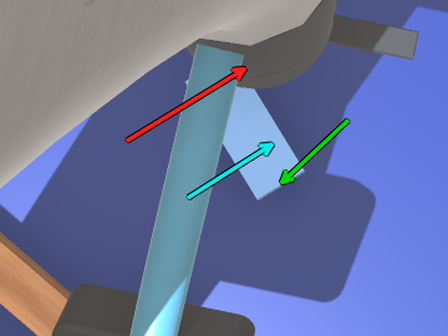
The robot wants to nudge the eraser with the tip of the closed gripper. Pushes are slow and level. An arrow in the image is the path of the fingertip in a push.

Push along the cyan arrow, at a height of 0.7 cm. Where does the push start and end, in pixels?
From (188, 197) to (271, 144)

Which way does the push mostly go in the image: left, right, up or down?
right

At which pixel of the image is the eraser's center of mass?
(245, 127)

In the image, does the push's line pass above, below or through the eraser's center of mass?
Below it

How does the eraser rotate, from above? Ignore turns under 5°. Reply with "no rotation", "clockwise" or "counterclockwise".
counterclockwise
